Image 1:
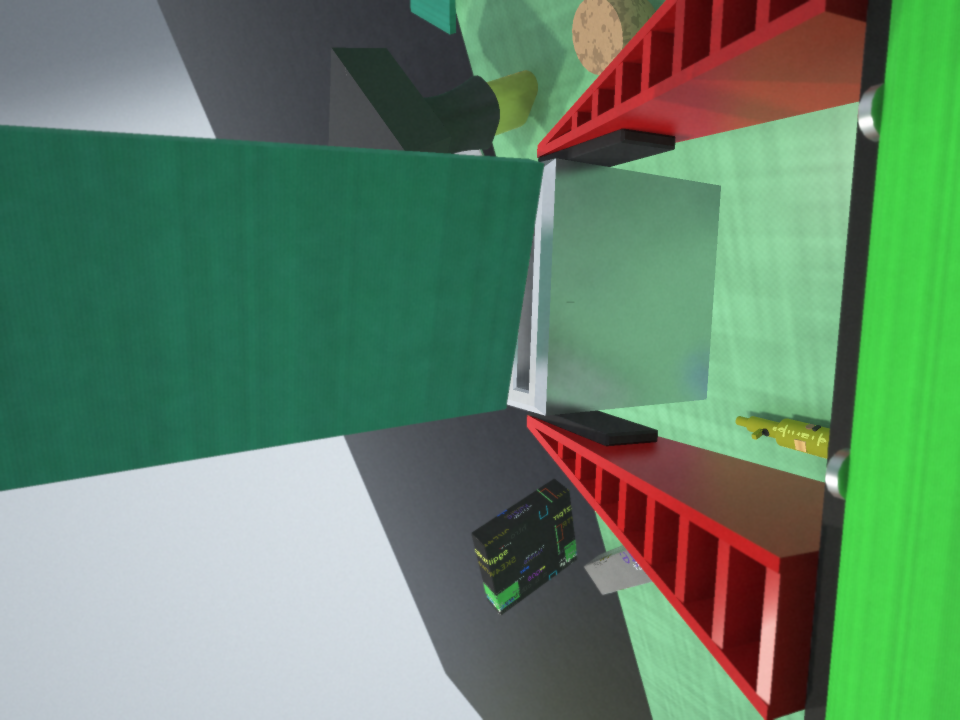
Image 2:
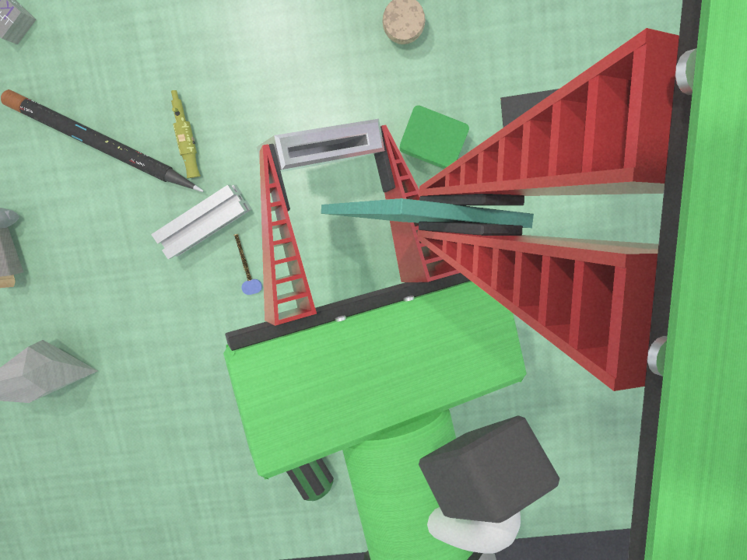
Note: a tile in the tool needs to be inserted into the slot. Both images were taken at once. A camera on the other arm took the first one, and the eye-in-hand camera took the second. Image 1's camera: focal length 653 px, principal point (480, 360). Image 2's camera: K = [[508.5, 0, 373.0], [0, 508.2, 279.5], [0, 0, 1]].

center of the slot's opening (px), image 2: (329, 145)

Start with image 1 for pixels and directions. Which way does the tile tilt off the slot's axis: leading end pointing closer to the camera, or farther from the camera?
closer

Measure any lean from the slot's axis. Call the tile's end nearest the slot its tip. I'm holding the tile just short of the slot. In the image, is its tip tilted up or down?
Up
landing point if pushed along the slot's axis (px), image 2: (345, 212)
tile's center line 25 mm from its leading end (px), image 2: (382, 213)
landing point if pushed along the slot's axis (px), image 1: (635, 294)

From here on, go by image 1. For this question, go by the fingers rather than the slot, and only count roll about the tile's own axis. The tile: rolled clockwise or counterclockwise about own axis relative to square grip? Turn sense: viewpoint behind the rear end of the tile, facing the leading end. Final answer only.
clockwise

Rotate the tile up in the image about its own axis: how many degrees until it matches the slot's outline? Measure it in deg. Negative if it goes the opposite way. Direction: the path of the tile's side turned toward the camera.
17

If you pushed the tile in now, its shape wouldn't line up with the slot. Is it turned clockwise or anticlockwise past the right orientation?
It's turned clockwise past it.
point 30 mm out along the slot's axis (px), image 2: (351, 137)
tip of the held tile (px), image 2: (363, 213)
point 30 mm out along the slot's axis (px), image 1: (387, 295)
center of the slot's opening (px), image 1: (524, 298)
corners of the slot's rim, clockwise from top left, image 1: (520, 205), (534, 203), (527, 390), (514, 387)

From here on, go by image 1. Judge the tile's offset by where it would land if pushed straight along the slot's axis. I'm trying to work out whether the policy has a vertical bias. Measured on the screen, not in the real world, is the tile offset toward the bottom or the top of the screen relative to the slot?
Top
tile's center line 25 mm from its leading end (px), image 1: (350, 301)
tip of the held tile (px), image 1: (517, 291)

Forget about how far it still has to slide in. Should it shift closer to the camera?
No

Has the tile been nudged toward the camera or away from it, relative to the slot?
Toward it
